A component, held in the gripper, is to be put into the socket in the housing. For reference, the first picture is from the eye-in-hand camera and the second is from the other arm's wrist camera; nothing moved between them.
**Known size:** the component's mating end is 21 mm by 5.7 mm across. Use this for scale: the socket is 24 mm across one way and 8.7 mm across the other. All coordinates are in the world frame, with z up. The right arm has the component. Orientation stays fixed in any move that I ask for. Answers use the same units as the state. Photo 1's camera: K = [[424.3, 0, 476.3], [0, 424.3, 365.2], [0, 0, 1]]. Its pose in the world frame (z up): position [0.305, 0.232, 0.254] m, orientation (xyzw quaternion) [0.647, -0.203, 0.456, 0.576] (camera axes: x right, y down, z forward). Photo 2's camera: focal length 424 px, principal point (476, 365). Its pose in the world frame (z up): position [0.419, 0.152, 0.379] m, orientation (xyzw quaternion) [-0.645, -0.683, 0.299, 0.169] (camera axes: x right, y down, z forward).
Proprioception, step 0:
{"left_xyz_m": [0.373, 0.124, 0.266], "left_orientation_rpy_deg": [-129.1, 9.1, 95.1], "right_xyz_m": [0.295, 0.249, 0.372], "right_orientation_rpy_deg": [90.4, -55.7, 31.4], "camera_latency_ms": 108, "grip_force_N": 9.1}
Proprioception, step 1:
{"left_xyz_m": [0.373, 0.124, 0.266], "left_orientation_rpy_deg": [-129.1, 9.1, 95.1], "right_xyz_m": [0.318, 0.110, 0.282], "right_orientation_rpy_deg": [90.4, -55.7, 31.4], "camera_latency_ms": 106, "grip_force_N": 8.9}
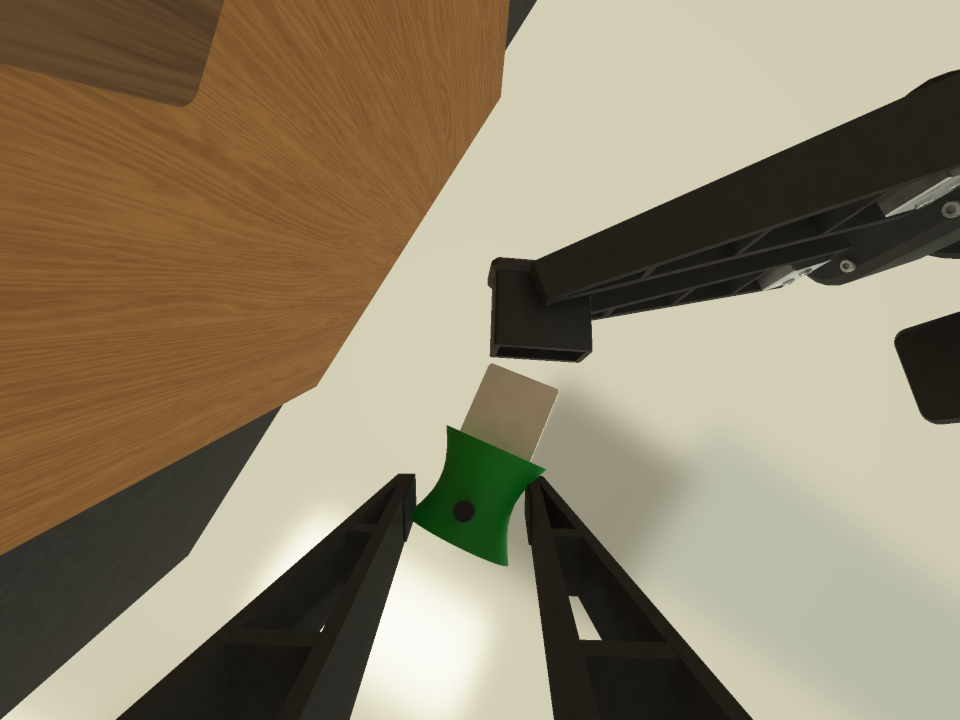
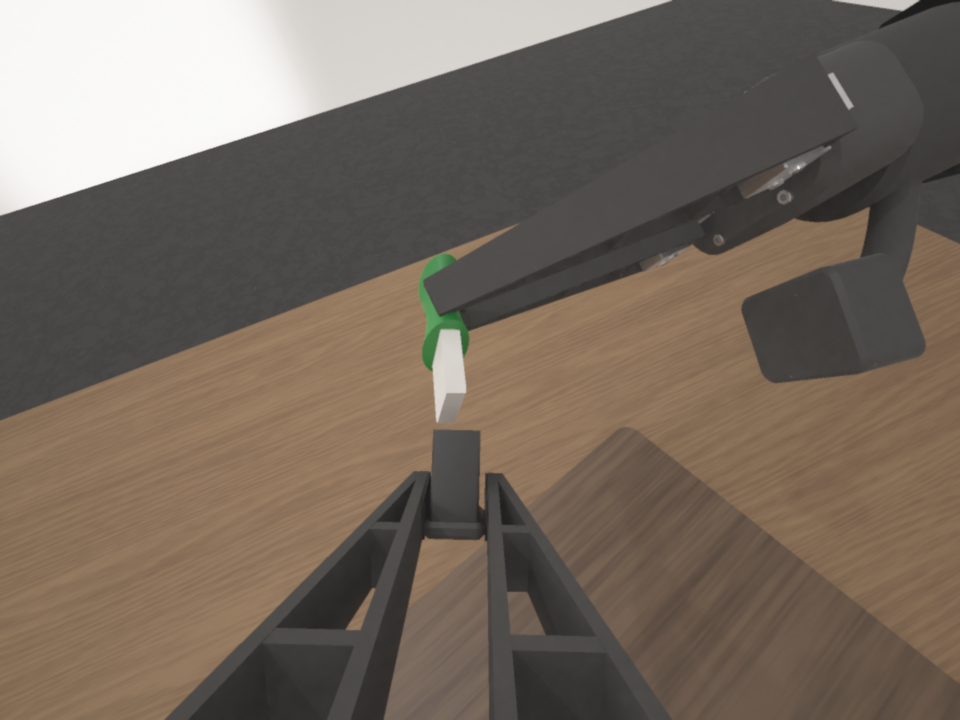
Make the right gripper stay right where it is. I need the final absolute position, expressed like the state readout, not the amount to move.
[0.318, 0.110, 0.282]
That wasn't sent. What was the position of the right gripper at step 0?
[0.295, 0.249, 0.372]
